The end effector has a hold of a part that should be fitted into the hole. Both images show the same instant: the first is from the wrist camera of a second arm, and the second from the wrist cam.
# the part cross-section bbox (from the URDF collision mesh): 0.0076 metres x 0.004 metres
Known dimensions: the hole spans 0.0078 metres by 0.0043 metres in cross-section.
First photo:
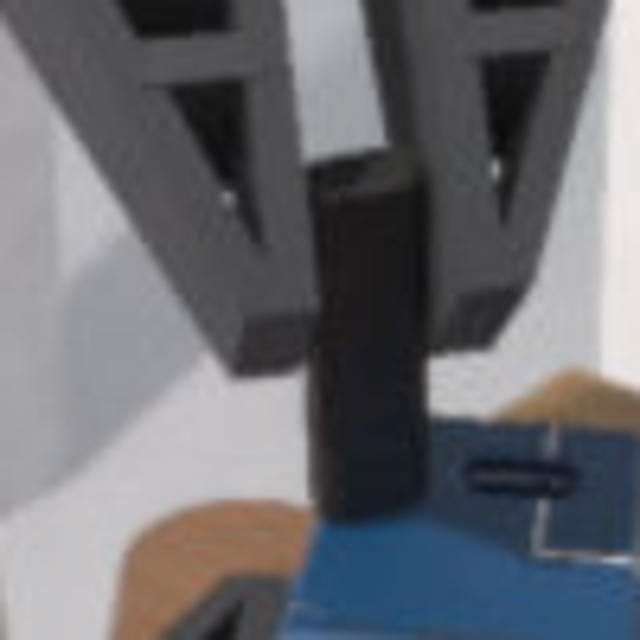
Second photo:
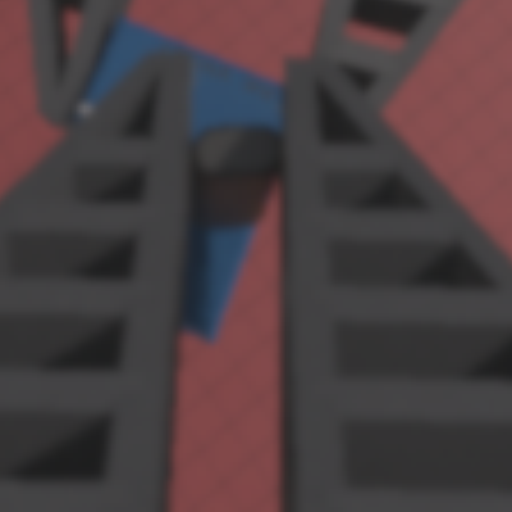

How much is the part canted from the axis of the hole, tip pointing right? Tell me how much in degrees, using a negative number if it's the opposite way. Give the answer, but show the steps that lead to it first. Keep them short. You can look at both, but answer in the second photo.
Tip at (227, 206)
20 mm back along its center line: (236, 162)
If it were straight, that would be at (223, 203)
The difference has a component of 12.1 px right
At about 12.11 px/mm, that's 12.1 / 12.11 = 1.0 mm
Its back end leans asin(1.0 / 20) = 3° that way, so its tip points left
Final answer: -3
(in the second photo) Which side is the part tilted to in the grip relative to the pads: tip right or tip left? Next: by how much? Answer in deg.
Left, 2°
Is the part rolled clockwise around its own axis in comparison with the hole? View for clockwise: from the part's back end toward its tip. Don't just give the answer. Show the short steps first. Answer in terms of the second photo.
Across its tip, its midline runs from (193, 208) to (261, 204)
Matched to the hole, that would run from (196, 192) to (258, 220)
So it's rolled about 25° counterclockwise
Final answer: No
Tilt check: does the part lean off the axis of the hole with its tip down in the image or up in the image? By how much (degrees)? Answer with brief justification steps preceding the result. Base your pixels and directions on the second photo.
Tip at (227, 206)
20 mm back along its center line: (236, 162)
If it were straight, that would be at (223, 203)
The difference has a component of 41.2 px up in the image
At about 13.16 px/mm, that's 41.2 / 13.16 = 3.1 mm
Its back end leans asin(3.1 / 20) = 9° that way, so its tip points down in the image
Final answer: Down, 9°
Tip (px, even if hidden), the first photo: (369, 497)
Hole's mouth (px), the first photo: (518, 473)
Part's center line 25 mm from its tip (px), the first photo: (360, 167)
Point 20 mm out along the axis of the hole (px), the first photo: (525, 192)
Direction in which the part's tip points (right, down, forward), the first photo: [0.00, 0.88, 0.47]
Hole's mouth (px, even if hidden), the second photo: (122, 219)
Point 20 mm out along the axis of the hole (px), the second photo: (101, 219)
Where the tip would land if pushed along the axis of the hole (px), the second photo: (227, 206)
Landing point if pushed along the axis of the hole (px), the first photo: (369, 506)
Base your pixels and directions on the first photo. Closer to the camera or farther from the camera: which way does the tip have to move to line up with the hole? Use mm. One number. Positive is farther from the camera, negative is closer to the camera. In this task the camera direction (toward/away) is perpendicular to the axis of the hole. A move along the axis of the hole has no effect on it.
3.6
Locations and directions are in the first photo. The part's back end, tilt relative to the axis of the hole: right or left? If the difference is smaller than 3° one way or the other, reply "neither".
neither
